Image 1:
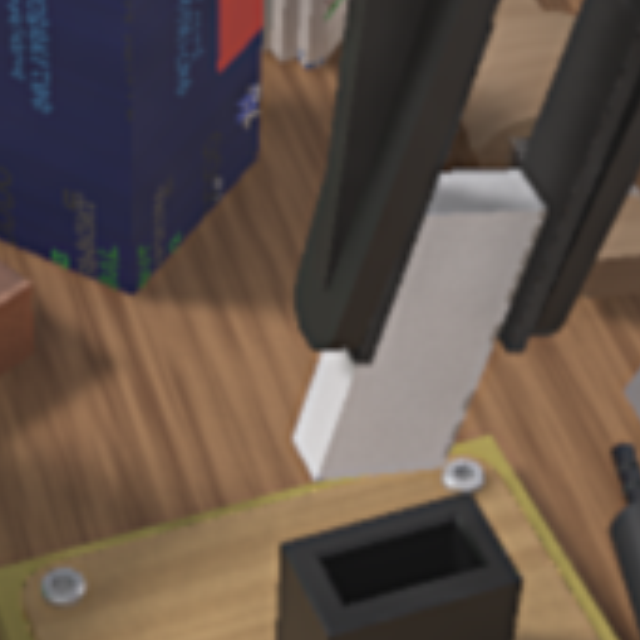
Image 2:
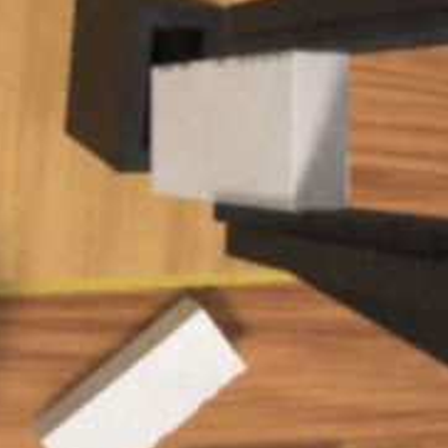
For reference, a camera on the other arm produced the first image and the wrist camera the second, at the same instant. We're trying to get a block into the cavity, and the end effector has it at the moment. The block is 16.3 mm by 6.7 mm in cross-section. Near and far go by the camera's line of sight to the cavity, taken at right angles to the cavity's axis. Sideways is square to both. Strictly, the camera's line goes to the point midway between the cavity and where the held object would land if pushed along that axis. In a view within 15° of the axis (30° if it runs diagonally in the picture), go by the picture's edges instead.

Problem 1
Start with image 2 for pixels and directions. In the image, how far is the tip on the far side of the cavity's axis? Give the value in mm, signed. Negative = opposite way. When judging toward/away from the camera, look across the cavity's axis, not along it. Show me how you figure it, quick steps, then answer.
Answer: Image 2: tip at [175, 130], cavity at [174, 90]
Image 1: tip at [368, 454], cavity at [401, 558]
Let g be the gap along the axis, d the offset away from image 2's camera, and s the offset downward in image 2
s ≈ 4.8 mm
In image 2 it looks 2.4 mm out along the axis: 0.44 g + 0.9 d - 0.03 s = 2.4
In image 1 it looks 11.2 mm out along the axis: 0.65 g - 0.76 d - 0.04 s = 11.2
Solving: g = 13.3 mm, d = -3.7 mm
So: -3.7
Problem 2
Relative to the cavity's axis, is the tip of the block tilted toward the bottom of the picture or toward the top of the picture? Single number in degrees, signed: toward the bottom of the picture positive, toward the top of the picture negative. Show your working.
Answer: Tip at [175, 130]
30 mm back along its center line: [287, 131]
If it were straight, that would be at [283, 194]
The difference has a component of 57.5 px toward the top of the picture
At about 9.22 px/mm, that's 57.5 / 9.22 = 6.2 mm
Its rear end leans asin(6.2 / 30) = 12° that way, so its tip points toward the bottom of the picture
So: +12
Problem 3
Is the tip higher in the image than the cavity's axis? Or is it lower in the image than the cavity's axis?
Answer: Lower
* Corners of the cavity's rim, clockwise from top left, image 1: [319, 554], [456, 516], [483, 563], [345, 603]
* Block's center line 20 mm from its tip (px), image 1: [418, 319]
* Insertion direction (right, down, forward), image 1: [-0.05, 0.73, 0.68]
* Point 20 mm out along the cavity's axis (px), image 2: [236, 121]
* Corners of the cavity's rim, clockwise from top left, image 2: [155, 29], [204, 31], [192, 149], [144, 149]
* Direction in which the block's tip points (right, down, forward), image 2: [-0.36, 0.01, 0.93]
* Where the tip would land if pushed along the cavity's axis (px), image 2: [138, 109]
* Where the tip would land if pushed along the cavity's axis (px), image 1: [361, 532]
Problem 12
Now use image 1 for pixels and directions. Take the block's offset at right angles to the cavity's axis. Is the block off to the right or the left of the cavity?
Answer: It's off to the left.
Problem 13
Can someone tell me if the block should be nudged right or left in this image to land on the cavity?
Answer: It should be nudged right.
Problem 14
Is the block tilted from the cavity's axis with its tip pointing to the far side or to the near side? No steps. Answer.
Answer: Near side
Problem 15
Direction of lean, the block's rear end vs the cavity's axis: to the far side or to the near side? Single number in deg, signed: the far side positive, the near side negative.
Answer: +6
